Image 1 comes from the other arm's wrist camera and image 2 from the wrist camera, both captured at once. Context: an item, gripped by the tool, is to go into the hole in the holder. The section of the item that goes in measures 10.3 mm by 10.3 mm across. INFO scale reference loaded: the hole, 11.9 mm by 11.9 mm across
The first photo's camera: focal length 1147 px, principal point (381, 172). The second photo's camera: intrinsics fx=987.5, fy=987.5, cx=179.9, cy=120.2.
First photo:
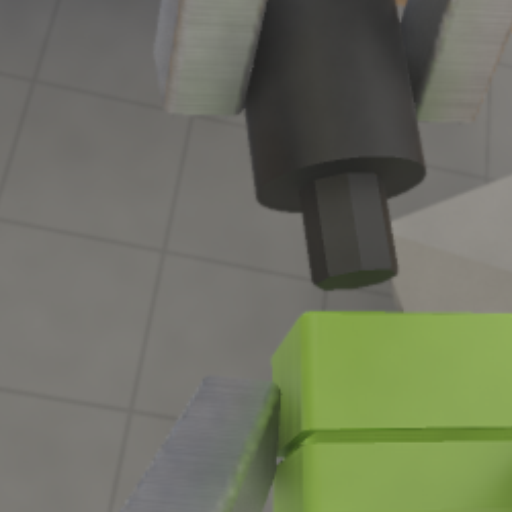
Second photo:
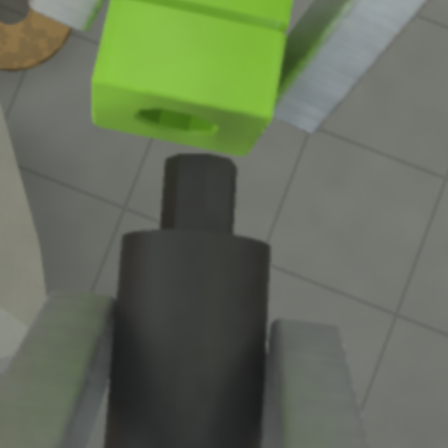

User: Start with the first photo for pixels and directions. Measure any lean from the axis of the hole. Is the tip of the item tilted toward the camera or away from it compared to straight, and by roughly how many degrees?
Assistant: Away from the camera, 3°
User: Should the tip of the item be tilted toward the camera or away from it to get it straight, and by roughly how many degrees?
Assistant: Toward the camera, 3°
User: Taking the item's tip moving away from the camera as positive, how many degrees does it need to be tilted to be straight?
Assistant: -3°
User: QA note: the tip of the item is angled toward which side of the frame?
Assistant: Right
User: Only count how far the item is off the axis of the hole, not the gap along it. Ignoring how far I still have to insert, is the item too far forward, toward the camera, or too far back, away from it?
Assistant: It's too far forward.
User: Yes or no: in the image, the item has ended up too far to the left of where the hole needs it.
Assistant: Yes
